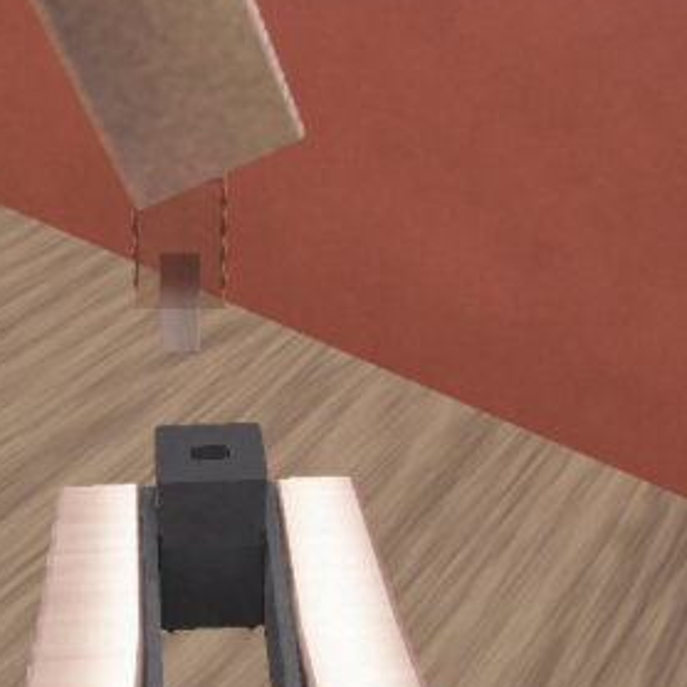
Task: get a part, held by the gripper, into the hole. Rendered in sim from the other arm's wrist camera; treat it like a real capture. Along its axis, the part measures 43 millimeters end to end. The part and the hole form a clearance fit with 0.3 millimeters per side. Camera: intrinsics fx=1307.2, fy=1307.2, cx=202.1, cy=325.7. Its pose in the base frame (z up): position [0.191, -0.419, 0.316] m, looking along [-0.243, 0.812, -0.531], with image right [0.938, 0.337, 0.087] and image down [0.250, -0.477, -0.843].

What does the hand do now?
Twist the part 2.4 degrees counterclockwise, as seen from its rear end. Shift the part 3.0 mm right and 10.4 mm to the far side. Then push it straight in.
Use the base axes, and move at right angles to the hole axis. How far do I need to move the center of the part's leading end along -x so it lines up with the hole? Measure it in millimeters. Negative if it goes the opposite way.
0.8
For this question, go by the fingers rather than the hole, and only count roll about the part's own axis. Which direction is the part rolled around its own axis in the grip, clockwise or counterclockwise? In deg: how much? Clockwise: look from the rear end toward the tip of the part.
Hard to tell from this view: probably between 33.0 degrees clockwise and 5.0 degrees clockwise. A closer look or another angle would help.
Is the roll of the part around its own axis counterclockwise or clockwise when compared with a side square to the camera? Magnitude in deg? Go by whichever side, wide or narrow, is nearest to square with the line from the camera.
Unclear from this view: probably between 13.0 degrees clockwise and 15.0 degrees counterclockwise. I'd look again from closer, or from another side.
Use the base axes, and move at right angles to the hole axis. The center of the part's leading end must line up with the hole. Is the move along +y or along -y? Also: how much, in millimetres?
+y, 10.9 mm
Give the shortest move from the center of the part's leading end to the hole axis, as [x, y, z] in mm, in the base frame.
[-0.8, 10.9, 0.2]
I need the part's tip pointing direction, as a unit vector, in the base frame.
[0.08, 0.02, -1.00]
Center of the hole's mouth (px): [209, 451]
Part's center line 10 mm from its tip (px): [179, 255]
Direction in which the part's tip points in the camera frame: [0.00, 0.85, 0.52]
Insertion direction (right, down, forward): [0.00, 0.85, 0.52]
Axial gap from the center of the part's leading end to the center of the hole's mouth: 20.9 mm
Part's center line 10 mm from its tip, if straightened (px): [179, 255]
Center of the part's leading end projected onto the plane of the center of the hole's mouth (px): [182, 511]
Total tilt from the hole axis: 0.3 degrees
